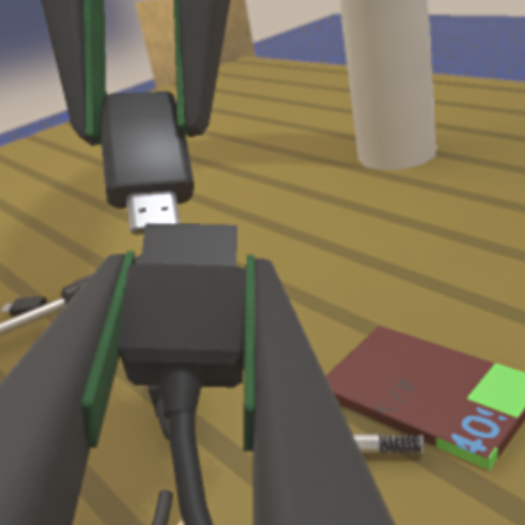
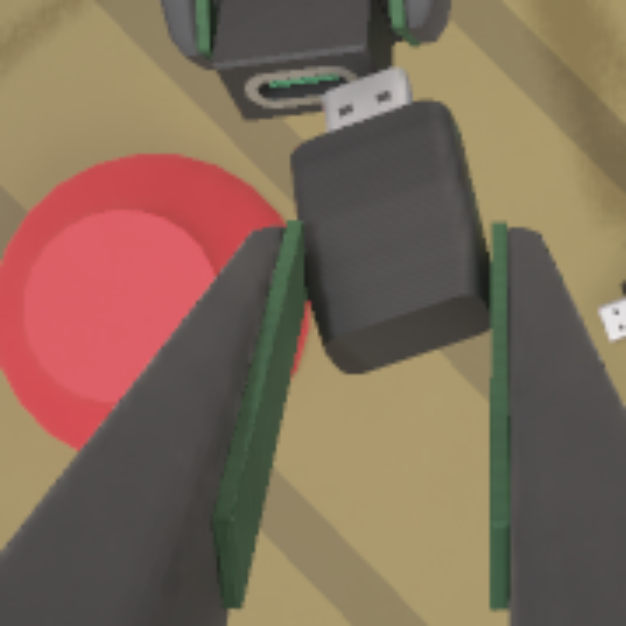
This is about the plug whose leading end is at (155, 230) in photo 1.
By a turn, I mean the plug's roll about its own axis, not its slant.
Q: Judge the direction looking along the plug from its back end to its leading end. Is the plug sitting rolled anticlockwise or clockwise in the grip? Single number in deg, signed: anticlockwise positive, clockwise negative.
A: 17
